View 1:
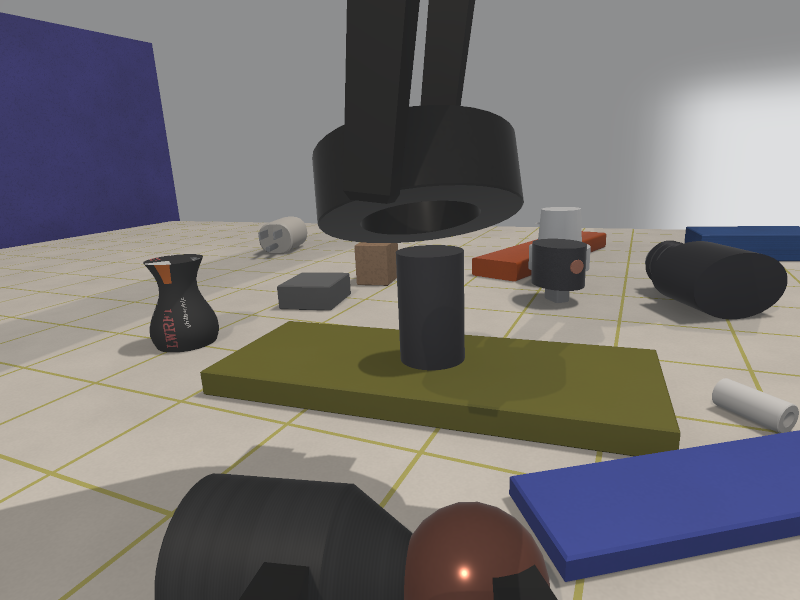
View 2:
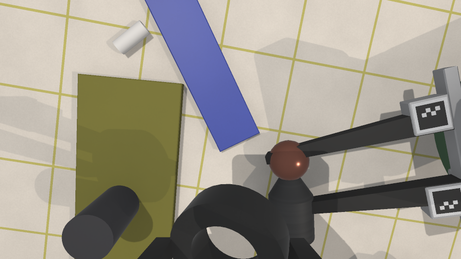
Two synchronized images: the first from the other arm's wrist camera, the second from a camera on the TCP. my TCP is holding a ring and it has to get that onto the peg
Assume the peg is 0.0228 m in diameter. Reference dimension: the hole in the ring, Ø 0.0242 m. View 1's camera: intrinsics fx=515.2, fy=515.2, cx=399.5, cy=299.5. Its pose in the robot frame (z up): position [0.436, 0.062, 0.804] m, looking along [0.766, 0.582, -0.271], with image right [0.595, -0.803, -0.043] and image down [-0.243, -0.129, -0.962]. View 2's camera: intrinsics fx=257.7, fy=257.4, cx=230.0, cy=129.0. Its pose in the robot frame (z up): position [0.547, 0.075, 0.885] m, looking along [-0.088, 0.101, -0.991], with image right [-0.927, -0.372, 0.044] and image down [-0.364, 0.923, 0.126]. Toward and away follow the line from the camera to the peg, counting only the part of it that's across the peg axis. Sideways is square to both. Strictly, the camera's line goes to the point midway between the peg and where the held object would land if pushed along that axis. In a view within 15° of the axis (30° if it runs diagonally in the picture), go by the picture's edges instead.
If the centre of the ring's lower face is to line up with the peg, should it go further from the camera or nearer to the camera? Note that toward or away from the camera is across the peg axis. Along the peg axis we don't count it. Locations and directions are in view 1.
Further
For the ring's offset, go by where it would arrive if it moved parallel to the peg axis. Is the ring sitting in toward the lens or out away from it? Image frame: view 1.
in
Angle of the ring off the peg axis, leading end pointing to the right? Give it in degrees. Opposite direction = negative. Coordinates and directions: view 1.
4.3
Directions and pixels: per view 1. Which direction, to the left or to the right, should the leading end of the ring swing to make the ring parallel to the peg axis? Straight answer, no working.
Left
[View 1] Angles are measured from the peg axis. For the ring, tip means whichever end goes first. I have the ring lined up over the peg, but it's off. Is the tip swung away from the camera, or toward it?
Toward the camera.
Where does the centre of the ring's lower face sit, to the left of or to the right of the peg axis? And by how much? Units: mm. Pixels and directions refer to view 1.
Left, 2 mm
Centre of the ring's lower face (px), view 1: [420, 219]
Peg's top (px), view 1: [429, 250]
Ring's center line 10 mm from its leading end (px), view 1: [415, 171]
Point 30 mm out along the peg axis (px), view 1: [427, 158]
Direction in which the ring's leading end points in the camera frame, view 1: [0.10, 0.99, -0.11]
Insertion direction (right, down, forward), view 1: [0.04, 0.96, 0.27]
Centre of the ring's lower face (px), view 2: [235, 232]
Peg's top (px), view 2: [87, 238]
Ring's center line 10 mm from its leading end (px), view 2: [227, 250]
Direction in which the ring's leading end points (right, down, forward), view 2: [0.30, -0.27, 0.91]
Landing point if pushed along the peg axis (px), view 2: [232, 210]
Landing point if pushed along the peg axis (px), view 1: [423, 308]
